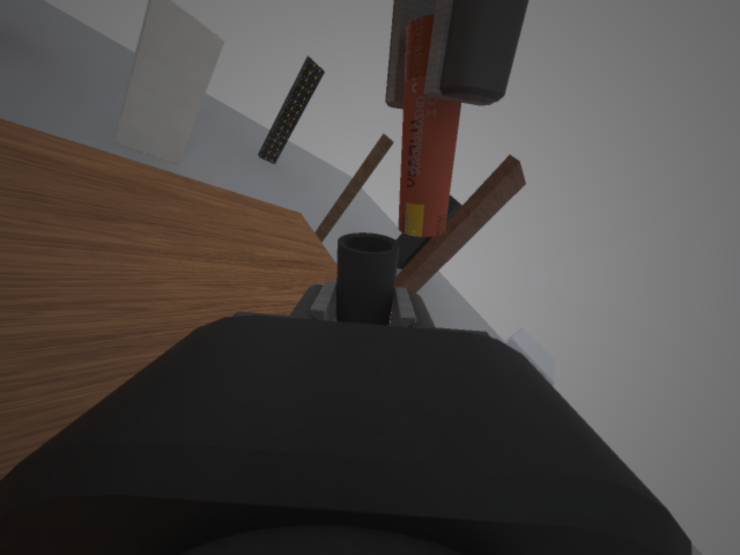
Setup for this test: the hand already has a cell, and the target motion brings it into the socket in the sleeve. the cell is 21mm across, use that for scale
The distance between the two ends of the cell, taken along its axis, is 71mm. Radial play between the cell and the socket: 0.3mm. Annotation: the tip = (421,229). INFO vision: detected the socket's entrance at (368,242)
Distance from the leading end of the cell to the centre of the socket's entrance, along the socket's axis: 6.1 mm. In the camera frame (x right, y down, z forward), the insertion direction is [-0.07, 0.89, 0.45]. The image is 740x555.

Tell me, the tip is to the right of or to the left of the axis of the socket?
Right
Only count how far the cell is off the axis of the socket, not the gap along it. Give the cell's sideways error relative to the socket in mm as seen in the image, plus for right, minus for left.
+22.8 mm
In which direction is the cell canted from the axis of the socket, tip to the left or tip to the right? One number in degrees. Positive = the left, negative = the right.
-5
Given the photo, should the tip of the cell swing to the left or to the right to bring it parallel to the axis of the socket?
Left
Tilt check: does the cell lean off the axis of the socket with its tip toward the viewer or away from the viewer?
Away
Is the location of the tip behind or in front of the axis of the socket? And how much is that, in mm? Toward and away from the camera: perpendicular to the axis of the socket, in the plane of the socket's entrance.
7.5 mm behind
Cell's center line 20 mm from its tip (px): (425,183)
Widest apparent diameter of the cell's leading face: 47 px
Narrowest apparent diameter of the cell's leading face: 14 px
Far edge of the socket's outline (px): (371,235)
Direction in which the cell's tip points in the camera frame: [0.01, 0.88, 0.48]
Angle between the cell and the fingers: 5°
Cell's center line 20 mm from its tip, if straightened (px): (428,183)
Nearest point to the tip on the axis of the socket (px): (369,228)
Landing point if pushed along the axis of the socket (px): (419,242)
